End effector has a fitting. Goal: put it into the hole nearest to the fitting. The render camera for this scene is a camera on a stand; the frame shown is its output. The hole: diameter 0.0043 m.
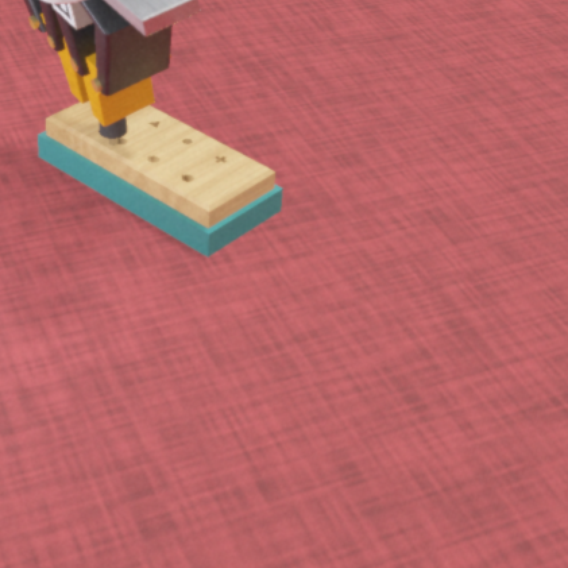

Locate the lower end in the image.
(114, 142)
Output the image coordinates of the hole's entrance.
(121, 141)
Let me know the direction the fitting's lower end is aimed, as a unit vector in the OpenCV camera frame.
[-0.03, 0.85, 0.53]
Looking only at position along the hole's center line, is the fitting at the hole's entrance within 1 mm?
yes
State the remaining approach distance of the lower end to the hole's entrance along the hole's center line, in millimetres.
0 mm
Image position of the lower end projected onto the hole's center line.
(121, 140)
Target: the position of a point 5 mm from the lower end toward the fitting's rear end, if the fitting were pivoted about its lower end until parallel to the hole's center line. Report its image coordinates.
(113, 130)
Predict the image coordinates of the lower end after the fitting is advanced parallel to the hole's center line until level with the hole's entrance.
(114, 143)
